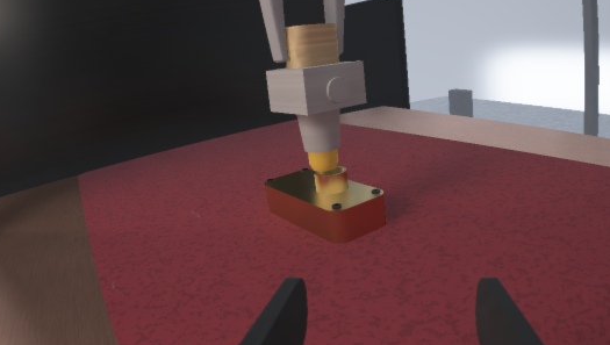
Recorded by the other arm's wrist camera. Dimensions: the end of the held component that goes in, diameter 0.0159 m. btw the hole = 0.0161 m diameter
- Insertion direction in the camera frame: [0.08, 0.95, 0.29]
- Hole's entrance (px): (330, 170)
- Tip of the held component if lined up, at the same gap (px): (328, 158)
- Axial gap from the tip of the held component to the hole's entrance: 7 mm
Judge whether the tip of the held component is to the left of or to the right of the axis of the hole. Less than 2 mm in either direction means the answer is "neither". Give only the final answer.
Left
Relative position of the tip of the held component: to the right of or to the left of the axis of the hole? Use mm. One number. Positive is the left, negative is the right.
3
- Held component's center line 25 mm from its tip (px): (319, 122)
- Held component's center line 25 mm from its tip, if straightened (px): (319, 122)
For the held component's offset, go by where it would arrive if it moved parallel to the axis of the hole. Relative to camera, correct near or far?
Far
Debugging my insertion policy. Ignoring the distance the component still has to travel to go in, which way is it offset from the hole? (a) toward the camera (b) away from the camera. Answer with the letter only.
a
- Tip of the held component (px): (324, 168)
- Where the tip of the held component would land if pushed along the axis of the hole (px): (326, 181)
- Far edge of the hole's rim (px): (329, 167)
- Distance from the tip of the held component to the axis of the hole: 19 mm
